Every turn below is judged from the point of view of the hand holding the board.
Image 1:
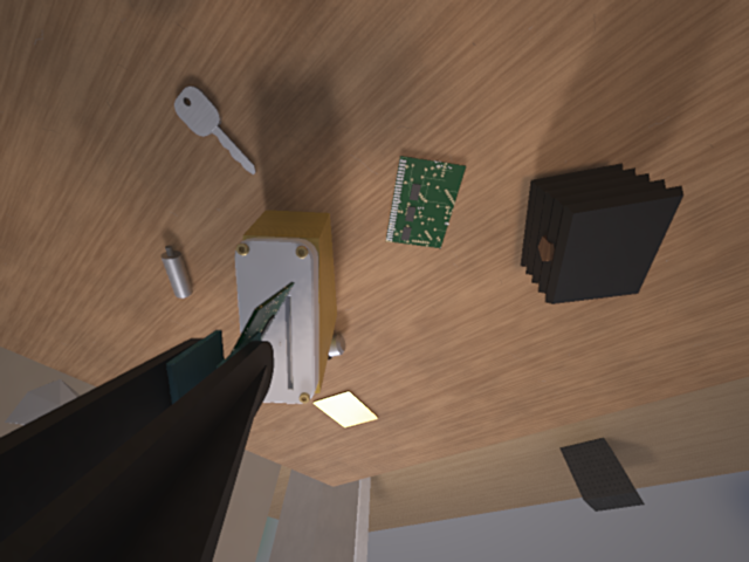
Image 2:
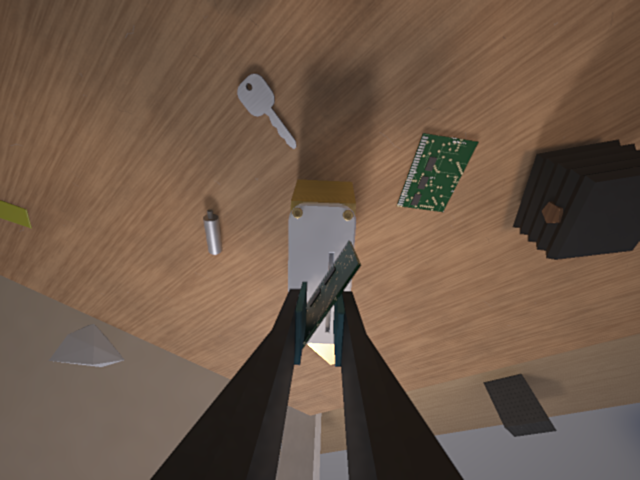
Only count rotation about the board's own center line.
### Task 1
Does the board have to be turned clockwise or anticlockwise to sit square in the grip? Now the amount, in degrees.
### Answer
29° anticlockwise
